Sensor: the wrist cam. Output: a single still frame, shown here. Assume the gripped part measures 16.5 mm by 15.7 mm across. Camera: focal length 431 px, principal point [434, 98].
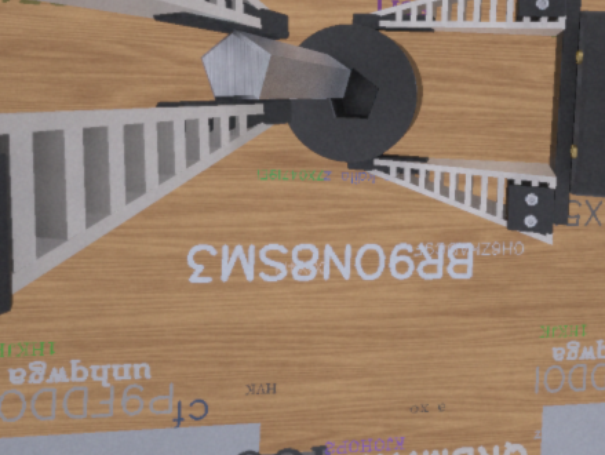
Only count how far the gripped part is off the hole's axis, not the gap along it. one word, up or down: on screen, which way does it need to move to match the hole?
down
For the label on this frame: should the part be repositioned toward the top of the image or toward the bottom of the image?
Bottom
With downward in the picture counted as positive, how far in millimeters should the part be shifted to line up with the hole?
+7 mm
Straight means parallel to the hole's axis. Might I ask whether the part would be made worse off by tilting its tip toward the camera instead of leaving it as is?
Yes
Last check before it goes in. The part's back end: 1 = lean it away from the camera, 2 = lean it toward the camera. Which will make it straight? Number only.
2
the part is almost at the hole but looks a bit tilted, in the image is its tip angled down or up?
its tip is angled down.
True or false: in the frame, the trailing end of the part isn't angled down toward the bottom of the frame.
True
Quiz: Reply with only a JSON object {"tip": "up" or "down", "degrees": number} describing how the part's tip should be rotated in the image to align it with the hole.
{"tip": "up", "degrees": 2}
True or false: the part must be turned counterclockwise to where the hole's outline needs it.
False
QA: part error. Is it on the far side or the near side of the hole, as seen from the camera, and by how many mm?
Far side, 6 mm
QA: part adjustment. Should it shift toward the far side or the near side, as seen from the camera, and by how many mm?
Near side, 6 mm
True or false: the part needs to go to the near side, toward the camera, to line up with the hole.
True
